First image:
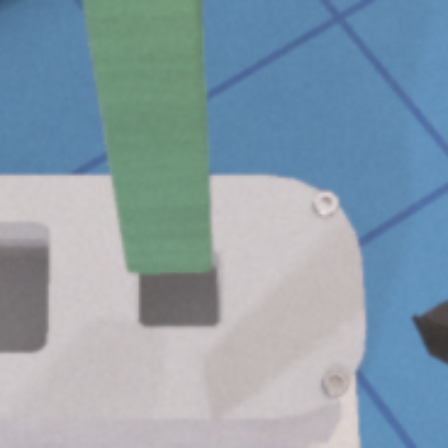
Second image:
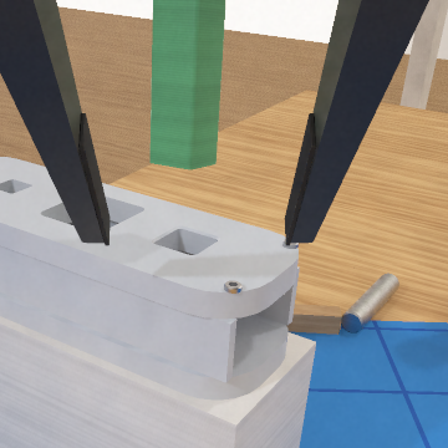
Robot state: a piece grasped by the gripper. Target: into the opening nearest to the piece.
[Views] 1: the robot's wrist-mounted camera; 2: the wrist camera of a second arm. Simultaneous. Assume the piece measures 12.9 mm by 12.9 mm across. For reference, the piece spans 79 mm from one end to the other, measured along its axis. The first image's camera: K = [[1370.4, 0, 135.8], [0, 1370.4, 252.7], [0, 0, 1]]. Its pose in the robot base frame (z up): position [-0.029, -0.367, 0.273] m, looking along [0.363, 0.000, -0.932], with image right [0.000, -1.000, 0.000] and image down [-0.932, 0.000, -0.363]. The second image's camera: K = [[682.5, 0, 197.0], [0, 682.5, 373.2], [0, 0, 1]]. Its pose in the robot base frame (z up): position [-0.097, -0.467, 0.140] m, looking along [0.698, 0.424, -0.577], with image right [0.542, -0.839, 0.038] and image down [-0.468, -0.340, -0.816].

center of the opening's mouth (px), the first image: (179,286)
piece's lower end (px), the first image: (169,234)
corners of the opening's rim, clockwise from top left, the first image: (138,248), (219,248), (221,325), (138,325)
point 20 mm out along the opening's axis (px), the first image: (183,240)
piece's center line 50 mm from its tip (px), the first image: (147,23)
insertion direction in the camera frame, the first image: [0.00, 0.36, 0.93]
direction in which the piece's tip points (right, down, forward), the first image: [0.07, 0.48, 0.87]
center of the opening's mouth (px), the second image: (186,239)
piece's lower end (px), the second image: (183,163)
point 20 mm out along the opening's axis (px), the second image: (188,166)
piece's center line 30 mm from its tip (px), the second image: (188,32)
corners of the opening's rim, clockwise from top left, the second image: (151,241), (179,225), (219,238), (193,254)
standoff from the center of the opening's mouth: 20.2 mm
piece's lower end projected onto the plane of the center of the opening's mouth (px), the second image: (181,236)
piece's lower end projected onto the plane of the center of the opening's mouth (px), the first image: (166,281)
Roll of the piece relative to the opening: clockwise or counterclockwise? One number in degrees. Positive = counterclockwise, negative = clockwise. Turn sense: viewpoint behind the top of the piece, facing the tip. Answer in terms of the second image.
0
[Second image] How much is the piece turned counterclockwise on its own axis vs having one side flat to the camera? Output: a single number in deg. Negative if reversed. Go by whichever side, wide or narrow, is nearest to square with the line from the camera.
-33
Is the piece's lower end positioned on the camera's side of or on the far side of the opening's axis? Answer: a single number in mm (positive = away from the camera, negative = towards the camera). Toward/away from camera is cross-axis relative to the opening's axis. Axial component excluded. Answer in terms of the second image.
+1.8
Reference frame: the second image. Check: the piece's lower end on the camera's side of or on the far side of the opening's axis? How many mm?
far side, 1.8 mm
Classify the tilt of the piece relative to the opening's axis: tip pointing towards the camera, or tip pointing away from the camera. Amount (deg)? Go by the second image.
towards, 9 degrees
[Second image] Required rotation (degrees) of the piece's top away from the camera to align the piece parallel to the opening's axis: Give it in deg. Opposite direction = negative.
-9
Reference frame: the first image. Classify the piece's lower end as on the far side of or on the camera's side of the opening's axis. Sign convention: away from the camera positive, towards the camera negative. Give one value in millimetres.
+0.7
